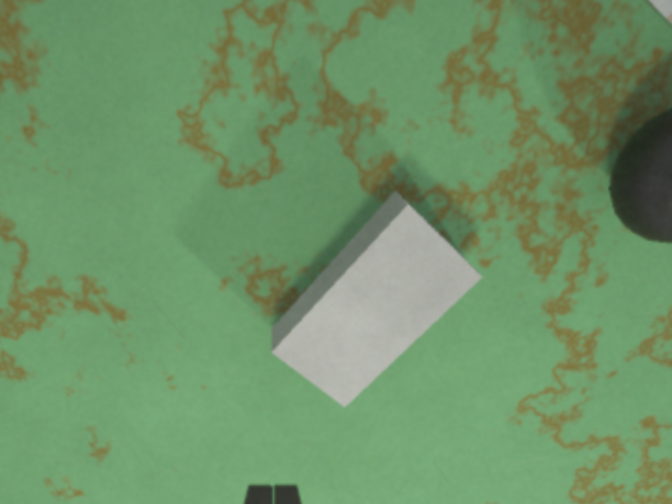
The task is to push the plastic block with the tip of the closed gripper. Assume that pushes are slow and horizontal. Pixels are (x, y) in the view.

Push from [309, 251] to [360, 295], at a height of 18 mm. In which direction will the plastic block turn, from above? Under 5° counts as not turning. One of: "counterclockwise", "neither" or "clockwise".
neither
